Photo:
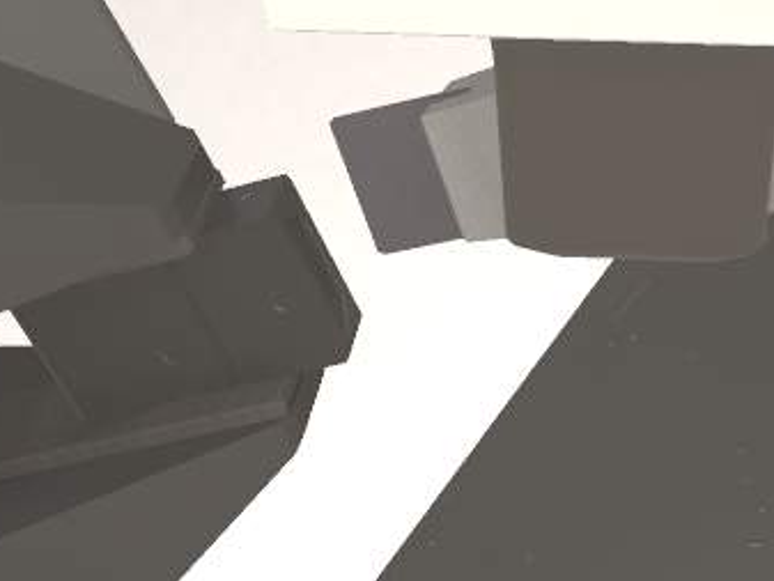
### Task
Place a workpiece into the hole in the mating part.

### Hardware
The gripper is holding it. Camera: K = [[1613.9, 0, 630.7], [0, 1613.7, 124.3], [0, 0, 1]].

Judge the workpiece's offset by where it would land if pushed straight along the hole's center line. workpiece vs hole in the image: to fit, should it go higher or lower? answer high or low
low

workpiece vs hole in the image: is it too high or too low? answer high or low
high

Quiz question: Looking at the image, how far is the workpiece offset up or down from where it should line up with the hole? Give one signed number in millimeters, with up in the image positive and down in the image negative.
+5 mm

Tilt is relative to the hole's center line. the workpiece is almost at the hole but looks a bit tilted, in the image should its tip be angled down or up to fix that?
its tip should be angled down.

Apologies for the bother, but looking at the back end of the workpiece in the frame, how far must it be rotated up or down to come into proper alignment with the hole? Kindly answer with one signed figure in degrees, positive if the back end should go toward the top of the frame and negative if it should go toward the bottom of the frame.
+2°

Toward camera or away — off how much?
4 mm toward the camera.

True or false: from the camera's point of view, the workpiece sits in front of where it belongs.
True

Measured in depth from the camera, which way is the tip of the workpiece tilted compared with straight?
Away from the camera

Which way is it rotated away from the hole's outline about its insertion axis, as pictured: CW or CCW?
CW

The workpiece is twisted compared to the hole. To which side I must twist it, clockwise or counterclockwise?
Counterclockwise

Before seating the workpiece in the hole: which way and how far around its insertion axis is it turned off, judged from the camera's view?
clockwise 12°
